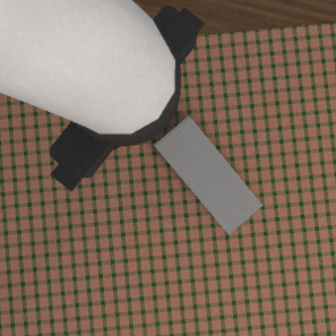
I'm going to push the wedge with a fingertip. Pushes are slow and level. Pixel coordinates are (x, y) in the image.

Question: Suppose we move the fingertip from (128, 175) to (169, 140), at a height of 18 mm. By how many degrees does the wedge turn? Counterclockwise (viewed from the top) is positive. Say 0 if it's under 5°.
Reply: -22
